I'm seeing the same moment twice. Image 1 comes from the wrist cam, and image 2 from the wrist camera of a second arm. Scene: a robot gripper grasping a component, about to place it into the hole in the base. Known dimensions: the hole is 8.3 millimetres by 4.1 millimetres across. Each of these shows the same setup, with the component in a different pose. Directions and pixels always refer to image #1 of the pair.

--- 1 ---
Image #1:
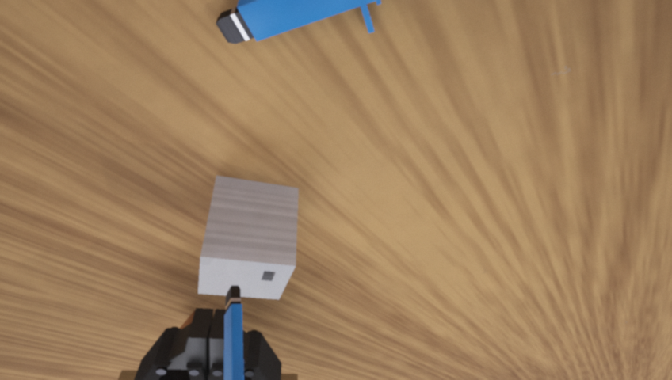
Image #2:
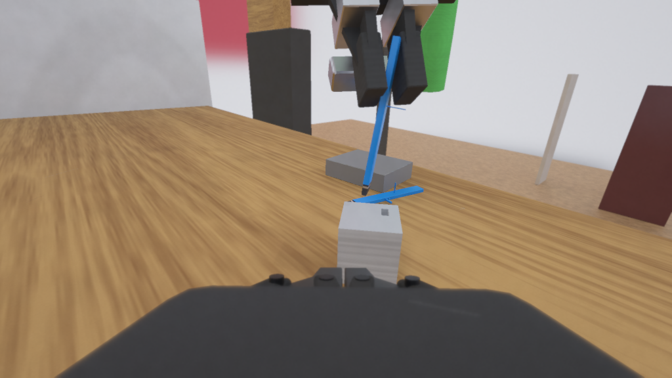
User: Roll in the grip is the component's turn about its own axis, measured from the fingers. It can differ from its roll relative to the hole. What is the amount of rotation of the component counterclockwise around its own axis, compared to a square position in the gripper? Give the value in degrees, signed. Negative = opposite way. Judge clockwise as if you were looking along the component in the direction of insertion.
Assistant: -25
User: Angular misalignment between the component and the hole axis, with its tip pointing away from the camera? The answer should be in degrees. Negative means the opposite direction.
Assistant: 2
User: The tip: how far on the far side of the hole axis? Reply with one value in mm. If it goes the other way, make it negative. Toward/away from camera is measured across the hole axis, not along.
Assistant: -6.0
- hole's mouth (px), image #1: [268, 276]
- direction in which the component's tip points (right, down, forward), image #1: [-0.18, -0.78, 0.60]
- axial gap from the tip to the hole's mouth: 8.0 mm

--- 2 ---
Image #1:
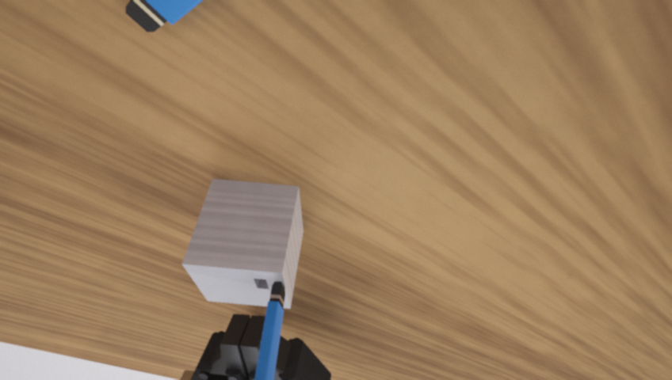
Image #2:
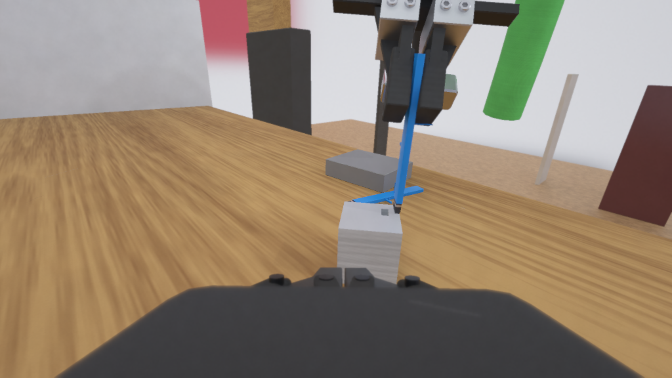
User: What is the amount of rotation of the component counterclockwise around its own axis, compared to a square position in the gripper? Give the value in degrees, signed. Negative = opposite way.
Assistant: 5
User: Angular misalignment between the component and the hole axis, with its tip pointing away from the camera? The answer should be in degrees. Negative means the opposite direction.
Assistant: -2
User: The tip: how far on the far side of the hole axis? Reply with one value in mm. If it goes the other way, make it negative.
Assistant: -2.9
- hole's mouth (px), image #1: [261, 283]
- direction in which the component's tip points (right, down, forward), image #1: [0.06, -0.82, 0.57]
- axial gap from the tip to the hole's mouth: 0.3 mm
